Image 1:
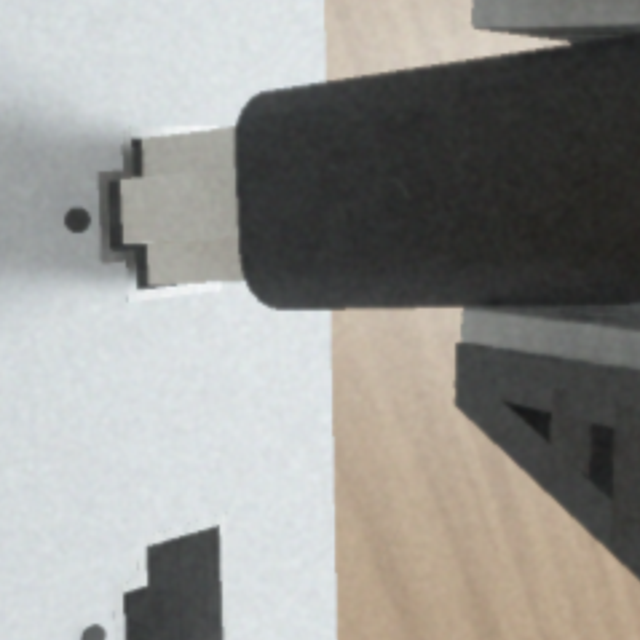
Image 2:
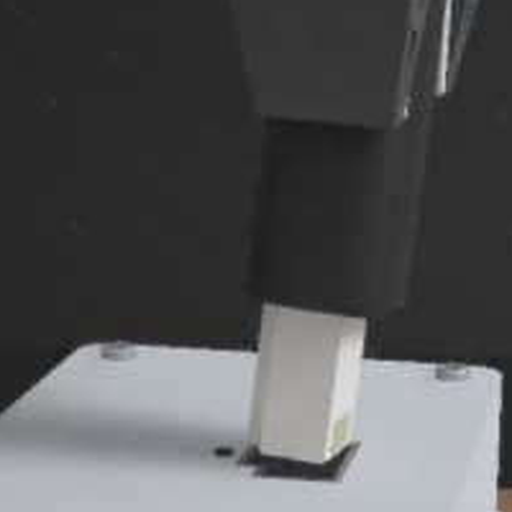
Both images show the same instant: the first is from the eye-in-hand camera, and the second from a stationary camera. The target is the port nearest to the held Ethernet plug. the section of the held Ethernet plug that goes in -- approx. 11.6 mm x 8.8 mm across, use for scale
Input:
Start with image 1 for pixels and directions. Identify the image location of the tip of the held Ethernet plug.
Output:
(177,211)
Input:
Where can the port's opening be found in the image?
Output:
(173,211)
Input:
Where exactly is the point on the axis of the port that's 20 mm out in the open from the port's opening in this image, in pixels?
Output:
(332,228)
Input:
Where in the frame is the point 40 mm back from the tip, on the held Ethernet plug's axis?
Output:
(581,177)
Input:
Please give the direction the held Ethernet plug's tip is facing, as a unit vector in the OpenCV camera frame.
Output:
[-0.81, 0.05, 0.58]
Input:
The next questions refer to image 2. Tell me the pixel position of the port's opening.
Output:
(307,459)
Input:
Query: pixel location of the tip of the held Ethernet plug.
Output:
(305,449)
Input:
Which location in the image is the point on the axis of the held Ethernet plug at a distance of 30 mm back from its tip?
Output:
(344,153)
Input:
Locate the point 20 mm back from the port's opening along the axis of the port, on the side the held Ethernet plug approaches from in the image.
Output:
(311,265)
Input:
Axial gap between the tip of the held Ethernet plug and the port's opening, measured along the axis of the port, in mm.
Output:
1.0 mm
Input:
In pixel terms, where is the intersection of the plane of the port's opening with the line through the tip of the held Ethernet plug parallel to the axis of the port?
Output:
(305,458)
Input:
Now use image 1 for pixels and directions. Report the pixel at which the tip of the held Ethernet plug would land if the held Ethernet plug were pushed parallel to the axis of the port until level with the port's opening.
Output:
(170,210)
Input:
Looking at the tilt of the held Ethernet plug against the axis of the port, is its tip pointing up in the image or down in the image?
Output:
down
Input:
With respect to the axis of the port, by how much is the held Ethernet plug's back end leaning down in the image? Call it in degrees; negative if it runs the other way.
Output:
-7
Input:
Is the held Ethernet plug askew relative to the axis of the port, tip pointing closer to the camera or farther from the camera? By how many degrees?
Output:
closer, 4 degrees
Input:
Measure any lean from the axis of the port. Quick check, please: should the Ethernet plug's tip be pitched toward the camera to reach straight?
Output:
No
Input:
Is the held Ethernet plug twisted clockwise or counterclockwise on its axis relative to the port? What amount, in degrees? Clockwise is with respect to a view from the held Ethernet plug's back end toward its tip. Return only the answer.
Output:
clockwise, 4 degrees
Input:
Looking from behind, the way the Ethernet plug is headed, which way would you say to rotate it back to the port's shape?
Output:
Counterclockwise.
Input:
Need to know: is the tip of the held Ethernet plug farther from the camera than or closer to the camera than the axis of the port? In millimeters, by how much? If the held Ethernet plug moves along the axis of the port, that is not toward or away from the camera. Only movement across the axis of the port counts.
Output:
closer, 0.3 mm
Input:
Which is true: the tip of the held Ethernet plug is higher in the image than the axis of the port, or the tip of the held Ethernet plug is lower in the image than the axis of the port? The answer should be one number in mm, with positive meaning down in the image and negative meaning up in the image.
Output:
-0.1
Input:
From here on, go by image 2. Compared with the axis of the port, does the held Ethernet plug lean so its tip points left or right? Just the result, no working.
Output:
left
